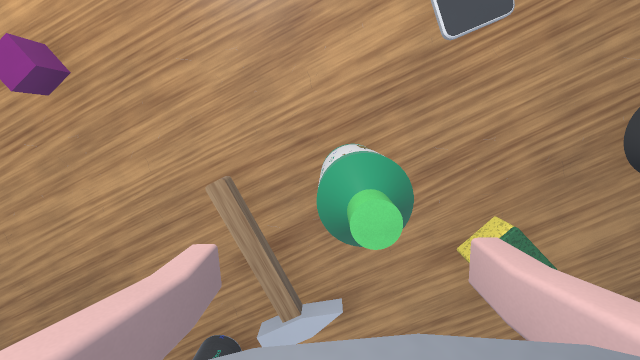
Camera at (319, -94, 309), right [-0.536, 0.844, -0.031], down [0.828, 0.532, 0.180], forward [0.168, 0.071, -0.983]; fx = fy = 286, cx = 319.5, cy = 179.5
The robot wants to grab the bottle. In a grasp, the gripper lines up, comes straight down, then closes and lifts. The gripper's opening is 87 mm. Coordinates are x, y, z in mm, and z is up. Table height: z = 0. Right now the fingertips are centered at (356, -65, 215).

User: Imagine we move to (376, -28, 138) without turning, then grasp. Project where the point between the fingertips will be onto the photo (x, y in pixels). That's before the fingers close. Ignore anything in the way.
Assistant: (368, 259)

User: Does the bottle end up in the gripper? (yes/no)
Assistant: no
